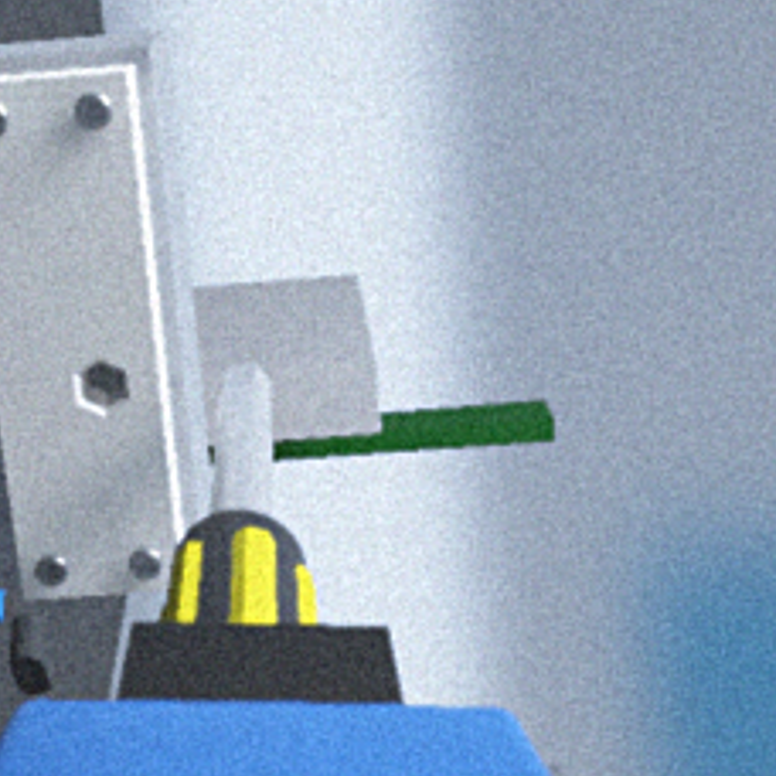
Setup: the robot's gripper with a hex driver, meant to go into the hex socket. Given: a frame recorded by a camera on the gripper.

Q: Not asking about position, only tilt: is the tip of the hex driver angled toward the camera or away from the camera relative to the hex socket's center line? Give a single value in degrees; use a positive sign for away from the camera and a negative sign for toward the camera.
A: -1.0
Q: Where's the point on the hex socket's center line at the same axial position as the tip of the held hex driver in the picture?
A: (97, 397)
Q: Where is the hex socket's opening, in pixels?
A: (101, 387)
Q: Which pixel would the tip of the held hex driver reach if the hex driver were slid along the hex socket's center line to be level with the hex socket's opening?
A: (246, 373)
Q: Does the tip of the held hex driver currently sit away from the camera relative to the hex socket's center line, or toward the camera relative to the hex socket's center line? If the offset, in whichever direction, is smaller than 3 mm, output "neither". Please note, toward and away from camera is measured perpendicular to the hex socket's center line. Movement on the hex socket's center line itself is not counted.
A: Toward
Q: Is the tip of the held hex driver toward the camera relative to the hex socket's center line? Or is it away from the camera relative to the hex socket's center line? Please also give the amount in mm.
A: 7.5 mm toward
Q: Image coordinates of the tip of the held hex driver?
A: (245, 383)
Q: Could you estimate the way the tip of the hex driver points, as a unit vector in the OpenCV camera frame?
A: [0.00, -0.35, 0.94]
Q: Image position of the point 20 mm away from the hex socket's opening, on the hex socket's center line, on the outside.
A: (86, 425)
